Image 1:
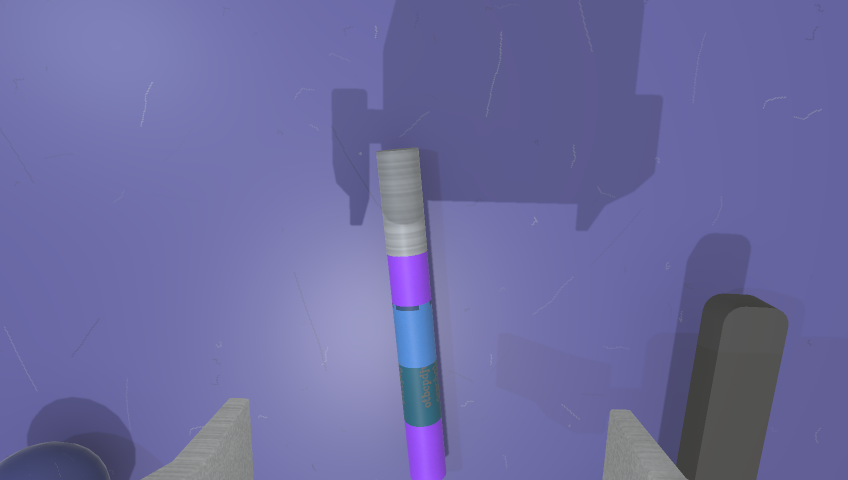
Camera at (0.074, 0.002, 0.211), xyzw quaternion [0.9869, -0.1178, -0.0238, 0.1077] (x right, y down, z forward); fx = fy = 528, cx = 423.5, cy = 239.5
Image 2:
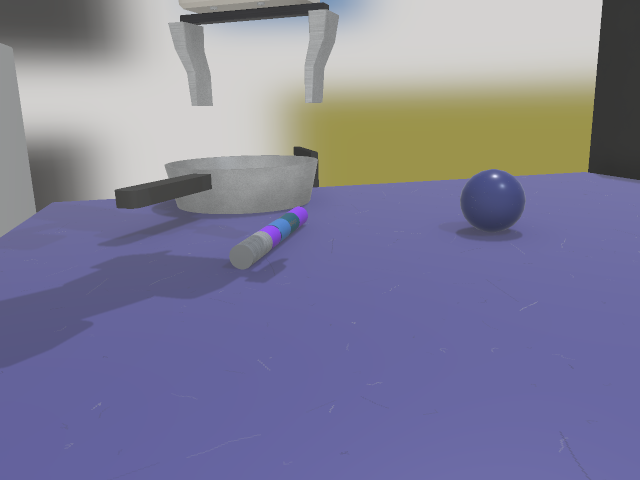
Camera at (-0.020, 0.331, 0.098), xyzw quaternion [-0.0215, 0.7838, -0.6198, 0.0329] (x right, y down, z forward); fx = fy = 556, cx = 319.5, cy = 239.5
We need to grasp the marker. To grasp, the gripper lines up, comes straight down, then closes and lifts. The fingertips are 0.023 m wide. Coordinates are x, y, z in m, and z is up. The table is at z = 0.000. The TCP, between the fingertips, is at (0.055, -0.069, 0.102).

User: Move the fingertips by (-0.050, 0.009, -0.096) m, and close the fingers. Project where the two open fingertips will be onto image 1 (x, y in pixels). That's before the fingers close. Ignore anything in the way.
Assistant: (210, 310) and (407, 315)

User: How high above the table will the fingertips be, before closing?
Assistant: 0.006 m

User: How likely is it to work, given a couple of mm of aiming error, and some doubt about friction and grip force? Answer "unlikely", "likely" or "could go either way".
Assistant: unlikely
